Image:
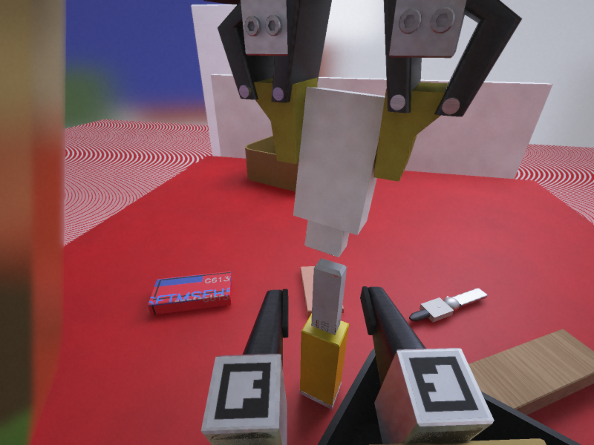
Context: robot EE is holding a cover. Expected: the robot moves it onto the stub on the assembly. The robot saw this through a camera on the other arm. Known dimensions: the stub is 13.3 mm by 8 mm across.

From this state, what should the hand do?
Swing the cover's top 5° to the left and 4° toward the viewer, pivoting on its leading end. Move the cover 3 mm to the right and 13 mm toward the viewer. Then guide it straight on.
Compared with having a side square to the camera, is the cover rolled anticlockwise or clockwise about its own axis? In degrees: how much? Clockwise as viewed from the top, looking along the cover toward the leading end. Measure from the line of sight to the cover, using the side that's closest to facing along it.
16° clockwise
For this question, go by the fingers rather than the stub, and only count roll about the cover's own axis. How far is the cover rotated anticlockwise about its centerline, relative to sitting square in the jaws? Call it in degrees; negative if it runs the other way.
0
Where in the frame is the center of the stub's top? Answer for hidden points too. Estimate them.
(330, 264)
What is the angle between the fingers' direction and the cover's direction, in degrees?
9
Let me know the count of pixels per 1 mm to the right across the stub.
2.2
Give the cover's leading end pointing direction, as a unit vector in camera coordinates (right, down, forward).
[-0.10, 0.89, 0.44]
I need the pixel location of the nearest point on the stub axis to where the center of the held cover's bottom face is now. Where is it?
(330, 262)
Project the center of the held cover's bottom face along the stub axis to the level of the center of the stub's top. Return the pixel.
(325, 247)
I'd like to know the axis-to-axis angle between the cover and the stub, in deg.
6
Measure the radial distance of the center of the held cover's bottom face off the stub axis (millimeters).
13
